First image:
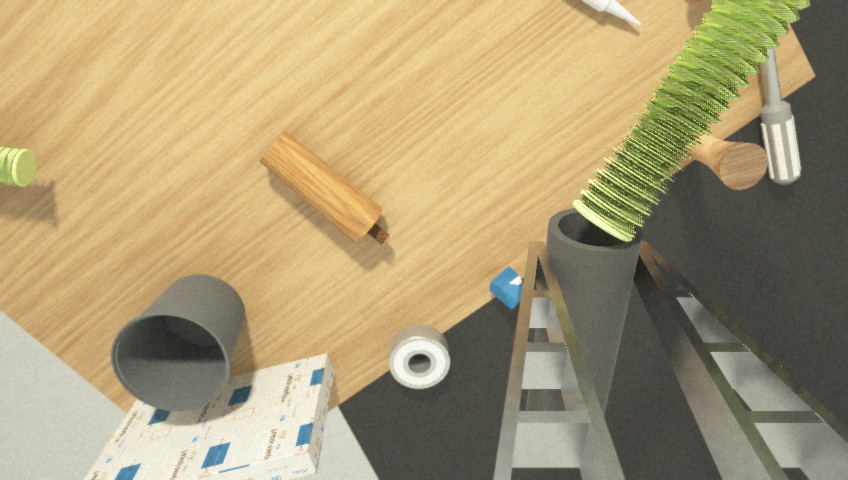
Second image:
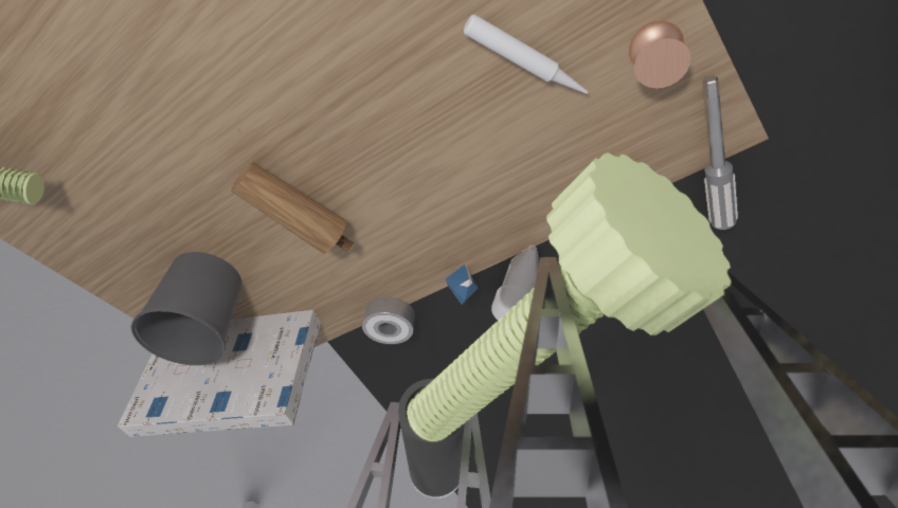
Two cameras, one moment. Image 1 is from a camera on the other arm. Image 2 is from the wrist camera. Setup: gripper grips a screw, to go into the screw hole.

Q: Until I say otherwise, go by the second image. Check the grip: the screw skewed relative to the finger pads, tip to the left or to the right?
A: Left

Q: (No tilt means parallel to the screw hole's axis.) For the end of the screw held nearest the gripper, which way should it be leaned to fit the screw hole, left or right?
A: left

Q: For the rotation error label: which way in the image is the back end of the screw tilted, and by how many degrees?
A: Right, 31°

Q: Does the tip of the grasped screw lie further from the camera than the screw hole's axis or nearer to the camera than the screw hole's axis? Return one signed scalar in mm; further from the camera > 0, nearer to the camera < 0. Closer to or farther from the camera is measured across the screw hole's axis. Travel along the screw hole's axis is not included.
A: -5

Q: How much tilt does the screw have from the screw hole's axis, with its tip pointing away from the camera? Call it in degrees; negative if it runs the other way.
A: -3

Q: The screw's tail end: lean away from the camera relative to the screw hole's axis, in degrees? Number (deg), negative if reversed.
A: 3

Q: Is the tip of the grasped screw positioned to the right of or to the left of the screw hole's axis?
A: Left

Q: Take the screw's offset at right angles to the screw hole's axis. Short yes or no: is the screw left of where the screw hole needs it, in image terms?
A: Yes
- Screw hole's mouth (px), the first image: (594, 228)
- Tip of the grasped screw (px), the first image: (600, 222)
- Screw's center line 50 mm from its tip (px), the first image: (715, 64)
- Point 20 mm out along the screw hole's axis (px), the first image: (605, 165)
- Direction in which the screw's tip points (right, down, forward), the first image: [-0.50, 0.81, 0.31]
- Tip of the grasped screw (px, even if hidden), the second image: (428, 418)
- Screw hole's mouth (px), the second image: (431, 409)
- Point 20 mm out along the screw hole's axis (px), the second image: (430, 388)
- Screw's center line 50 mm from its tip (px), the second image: (499, 358)
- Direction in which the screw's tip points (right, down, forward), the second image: [-0.51, 0.58, 0.64]
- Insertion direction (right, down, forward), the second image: [0.01, 0.59, 0.81]
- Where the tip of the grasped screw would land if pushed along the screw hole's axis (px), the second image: (428, 422)
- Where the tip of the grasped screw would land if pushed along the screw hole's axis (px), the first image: (597, 237)

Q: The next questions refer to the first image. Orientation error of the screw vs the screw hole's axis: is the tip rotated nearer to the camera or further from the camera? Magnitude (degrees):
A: Nearer, 19°

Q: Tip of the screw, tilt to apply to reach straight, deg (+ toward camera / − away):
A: -19°
